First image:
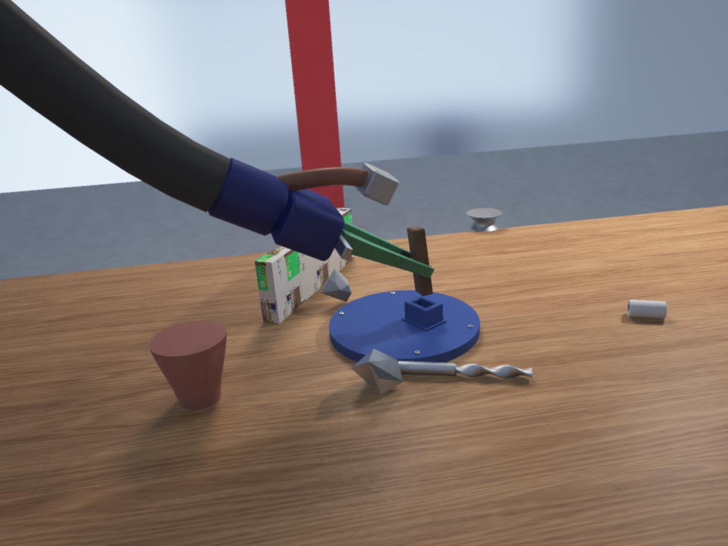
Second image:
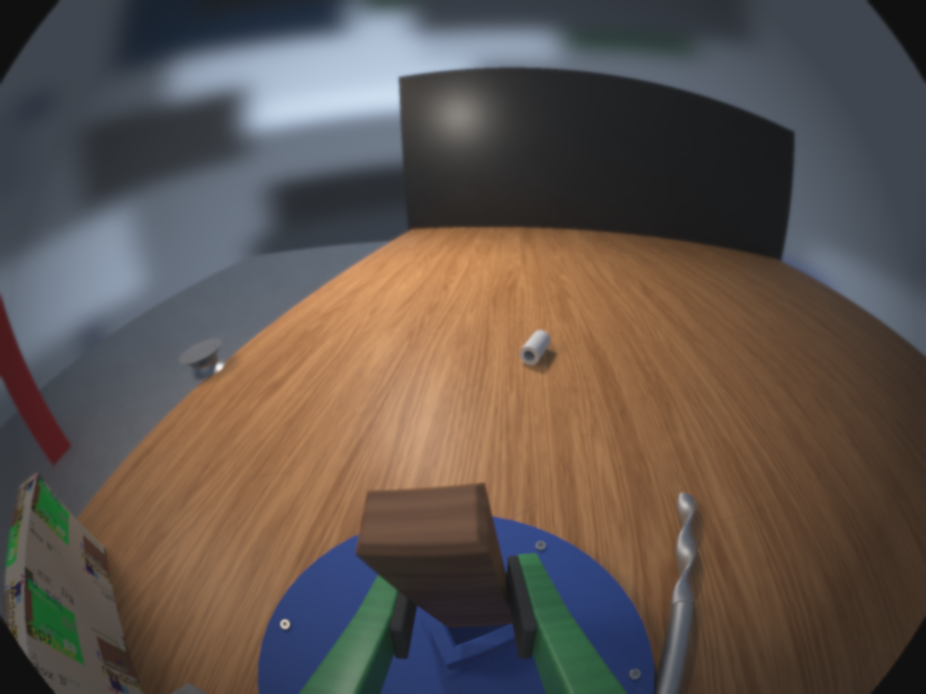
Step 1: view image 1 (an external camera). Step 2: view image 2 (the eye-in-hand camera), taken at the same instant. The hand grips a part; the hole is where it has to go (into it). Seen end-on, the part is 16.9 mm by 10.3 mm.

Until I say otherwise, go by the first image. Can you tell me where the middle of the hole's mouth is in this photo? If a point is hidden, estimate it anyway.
[423, 302]
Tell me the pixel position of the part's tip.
[424, 293]
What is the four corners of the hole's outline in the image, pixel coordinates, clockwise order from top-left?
[412, 301], [421, 297], [434, 303], [426, 307]
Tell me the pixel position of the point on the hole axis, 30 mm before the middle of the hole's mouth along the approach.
[422, 271]
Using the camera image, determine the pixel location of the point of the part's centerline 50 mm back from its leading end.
[416, 238]
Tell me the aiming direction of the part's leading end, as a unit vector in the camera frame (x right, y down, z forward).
[0.15, 0.95, 0.27]
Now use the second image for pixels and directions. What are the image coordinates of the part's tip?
[480, 610]
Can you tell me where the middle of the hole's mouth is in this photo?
[476, 619]
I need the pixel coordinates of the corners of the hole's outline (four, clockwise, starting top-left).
[441, 614], [495, 593], [512, 622], [455, 645]
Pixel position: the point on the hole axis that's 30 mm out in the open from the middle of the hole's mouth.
[475, 589]
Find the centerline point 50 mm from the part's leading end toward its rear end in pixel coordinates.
[435, 544]
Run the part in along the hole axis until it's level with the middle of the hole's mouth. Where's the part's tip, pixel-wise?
[480, 617]
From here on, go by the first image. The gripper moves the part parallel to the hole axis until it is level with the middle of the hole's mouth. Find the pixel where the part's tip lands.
[424, 302]
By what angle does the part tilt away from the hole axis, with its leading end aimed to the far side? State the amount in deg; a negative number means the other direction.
-6
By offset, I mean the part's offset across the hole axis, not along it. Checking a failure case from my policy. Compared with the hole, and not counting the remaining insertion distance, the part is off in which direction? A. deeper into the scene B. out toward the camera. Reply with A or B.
B
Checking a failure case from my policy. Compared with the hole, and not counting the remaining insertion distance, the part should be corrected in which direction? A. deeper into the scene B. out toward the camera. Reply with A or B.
A
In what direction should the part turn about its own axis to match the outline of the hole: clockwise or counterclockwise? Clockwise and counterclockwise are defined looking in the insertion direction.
Counterclockwise
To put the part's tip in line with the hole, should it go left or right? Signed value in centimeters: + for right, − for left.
-0.1
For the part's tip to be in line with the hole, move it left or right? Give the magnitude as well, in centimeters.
Left, 0.1 cm
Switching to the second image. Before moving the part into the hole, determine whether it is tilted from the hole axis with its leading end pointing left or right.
Right
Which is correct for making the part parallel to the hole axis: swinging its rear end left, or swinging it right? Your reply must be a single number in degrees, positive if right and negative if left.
+8
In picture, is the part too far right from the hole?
Yes
